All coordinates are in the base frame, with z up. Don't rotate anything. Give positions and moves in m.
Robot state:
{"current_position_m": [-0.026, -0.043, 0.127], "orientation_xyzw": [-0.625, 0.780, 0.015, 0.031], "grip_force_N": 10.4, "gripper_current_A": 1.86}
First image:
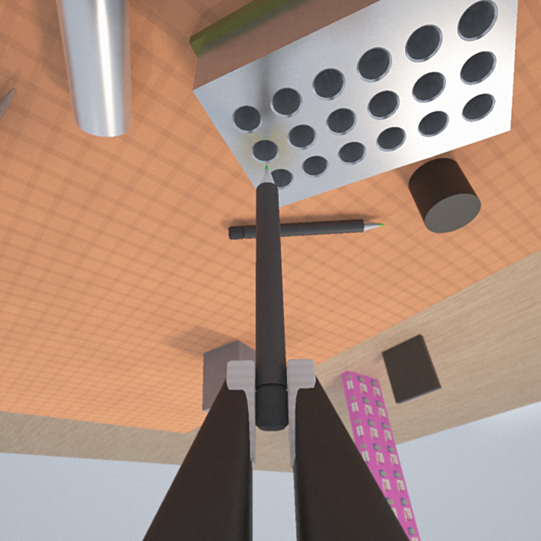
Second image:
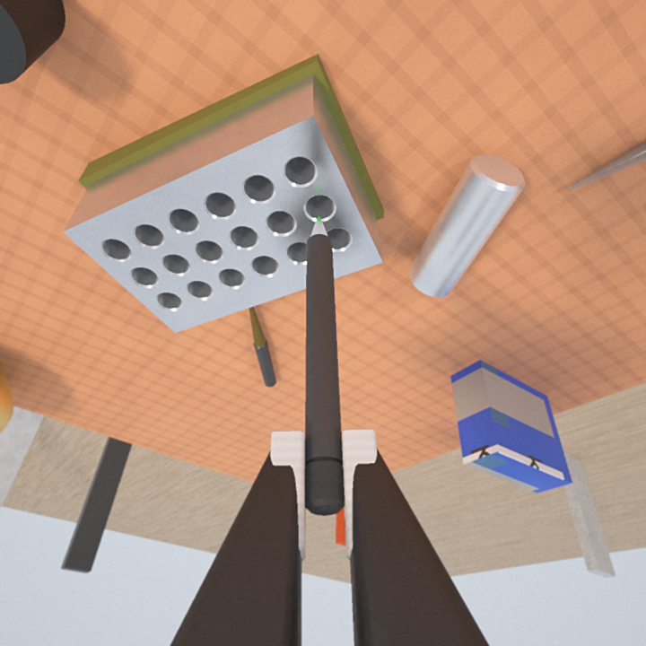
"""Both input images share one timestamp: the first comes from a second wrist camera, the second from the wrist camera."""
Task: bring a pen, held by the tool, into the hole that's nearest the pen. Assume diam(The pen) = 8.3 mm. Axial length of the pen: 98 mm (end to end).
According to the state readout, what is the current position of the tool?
[-0.026, -0.043, 0.127]
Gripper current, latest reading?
1.86 A
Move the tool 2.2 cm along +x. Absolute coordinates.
[-0.004, -0.043, 0.127]
